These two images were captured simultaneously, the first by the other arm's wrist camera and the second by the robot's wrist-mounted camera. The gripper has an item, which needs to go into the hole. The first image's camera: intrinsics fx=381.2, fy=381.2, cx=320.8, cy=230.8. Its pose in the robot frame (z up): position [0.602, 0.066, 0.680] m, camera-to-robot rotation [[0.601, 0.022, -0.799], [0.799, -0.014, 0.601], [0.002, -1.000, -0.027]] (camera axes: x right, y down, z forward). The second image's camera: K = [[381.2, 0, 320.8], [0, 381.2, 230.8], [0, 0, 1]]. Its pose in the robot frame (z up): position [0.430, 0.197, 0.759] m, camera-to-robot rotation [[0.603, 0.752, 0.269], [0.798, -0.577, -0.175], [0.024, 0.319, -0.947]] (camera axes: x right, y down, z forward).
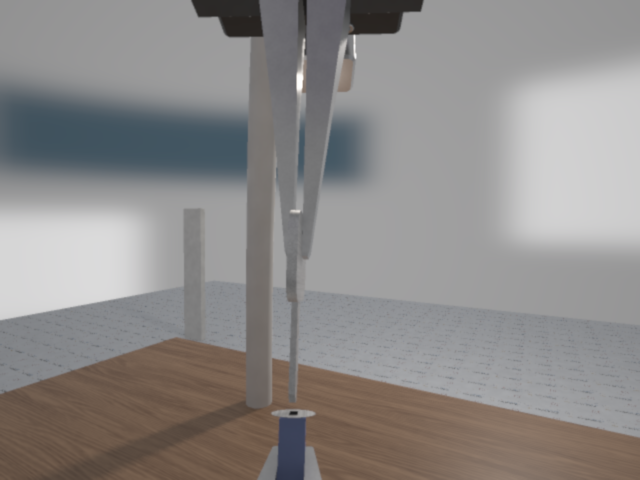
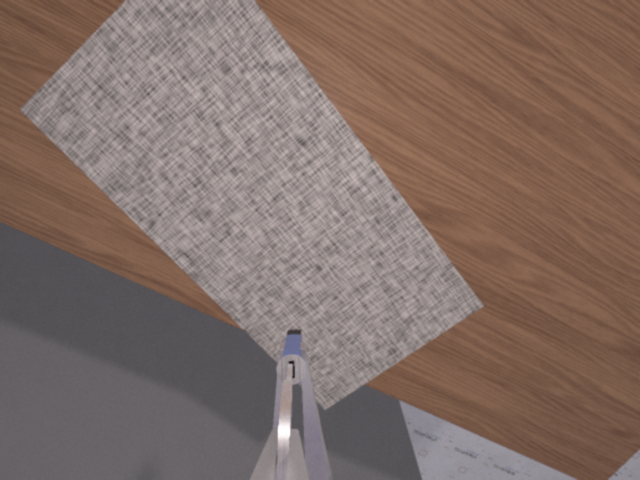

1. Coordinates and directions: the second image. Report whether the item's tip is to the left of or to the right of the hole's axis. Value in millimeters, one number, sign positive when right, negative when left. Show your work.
Tip at (290, 366), hole at (291, 369)
Gap along the axis ≈ 2.8 mm
Pushed straight in, it lands at (290, 363)
Its miss has a component of 1.9 px left
Scale that way ≈ 2.36 px/mm
Offset = 1.9 / 2.36 = 0.8 mm
Answer: -0.8
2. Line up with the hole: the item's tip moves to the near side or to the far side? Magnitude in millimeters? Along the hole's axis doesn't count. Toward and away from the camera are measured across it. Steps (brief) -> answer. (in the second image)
The second image: tip at (290, 366), hole at (291, 369)
The first image: tip at (292, 401), hole at (293, 413)
Let g be the gap along the axis, d the offset away from the second image's camera, and s the offset to the right in the second image
s ≈ -0.8 mm
In the second image it looks -1.2 mm out along the axis: 0.36 g + 0.93 d + 0.01 s = -1.2
In the first image it looks 3.2 mm out along the axis: 0.99 g - 0.16 d - 0.03 s = 3.2
Solving: g = 2.8 mm, d = -2.4 mm
Answer: 2.4 mm to the far side
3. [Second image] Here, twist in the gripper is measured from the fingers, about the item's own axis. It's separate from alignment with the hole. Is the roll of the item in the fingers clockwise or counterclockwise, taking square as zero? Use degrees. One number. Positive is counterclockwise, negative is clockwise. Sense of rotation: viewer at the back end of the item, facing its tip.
0
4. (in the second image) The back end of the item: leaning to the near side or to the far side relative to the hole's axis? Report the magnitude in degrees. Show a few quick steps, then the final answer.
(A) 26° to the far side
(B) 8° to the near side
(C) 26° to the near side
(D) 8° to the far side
If it were straight, the item would be seen about 20° from end-on
It's seen about 28° from end-on
Its back end leans 28 - 20 = 8° to the far side, so its tip points to the near side
Answer: D
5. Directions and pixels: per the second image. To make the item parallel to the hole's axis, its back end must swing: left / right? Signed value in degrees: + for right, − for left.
-1
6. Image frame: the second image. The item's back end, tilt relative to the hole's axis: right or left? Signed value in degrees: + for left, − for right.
-1
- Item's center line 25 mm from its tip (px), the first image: (295, 316)
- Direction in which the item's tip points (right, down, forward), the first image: [-0.02, 0.99, -0.15]
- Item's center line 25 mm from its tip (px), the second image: (287, 401)
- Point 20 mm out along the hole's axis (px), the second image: (289, 389)
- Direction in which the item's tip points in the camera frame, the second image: [-0.04, -0.15, 0.99]
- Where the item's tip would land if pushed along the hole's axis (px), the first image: (292, 411)
